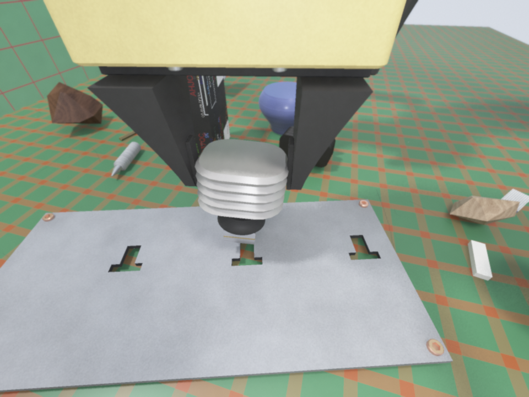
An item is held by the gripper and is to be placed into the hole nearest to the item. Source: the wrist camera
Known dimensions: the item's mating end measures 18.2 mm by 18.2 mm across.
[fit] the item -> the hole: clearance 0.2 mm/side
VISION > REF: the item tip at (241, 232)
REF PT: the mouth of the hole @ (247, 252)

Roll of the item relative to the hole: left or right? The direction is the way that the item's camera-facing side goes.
Left
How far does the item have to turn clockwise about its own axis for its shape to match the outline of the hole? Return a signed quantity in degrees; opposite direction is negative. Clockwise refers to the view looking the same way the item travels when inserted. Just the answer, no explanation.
-6
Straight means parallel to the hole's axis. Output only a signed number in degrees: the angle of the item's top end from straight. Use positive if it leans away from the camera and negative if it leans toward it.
6
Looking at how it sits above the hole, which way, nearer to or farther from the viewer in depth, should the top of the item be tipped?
Toward the viewer
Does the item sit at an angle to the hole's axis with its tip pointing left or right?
Left
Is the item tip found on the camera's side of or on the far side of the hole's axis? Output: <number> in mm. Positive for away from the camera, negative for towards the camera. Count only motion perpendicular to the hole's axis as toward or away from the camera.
7
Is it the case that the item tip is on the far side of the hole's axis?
Yes
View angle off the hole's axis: 35°
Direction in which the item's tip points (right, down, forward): [-0.09, 0.80, 0.59]
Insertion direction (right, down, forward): [0.01, 0.73, 0.68]
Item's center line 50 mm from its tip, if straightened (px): (233, 166)
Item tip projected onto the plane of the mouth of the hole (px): (242, 243)
